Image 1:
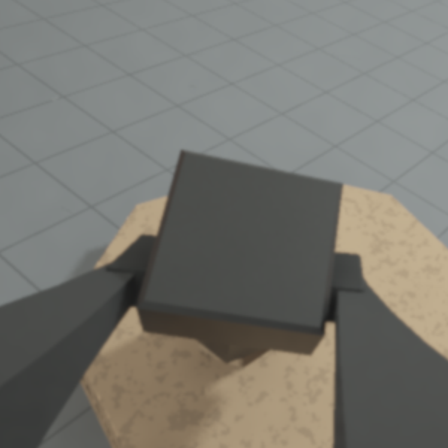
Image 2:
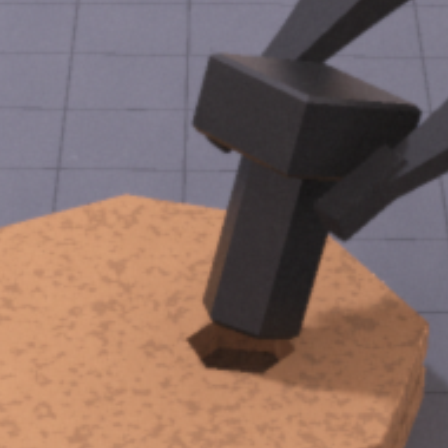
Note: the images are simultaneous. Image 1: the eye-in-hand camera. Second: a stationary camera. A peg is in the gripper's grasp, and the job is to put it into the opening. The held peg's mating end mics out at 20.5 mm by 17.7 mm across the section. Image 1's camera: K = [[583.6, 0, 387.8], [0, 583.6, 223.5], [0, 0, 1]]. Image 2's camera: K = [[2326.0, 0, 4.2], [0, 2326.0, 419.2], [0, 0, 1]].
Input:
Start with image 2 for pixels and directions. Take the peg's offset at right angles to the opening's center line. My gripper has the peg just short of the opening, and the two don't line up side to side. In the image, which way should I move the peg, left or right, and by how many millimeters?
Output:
Left, 1.4 mm

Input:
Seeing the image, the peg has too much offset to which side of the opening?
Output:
The right

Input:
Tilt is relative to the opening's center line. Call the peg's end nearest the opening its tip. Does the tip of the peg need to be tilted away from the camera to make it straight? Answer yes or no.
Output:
yes

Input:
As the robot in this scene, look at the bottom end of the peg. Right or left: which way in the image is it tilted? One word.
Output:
left

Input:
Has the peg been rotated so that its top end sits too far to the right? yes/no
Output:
yes

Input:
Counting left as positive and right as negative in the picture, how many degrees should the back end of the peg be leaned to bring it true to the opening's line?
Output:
13°
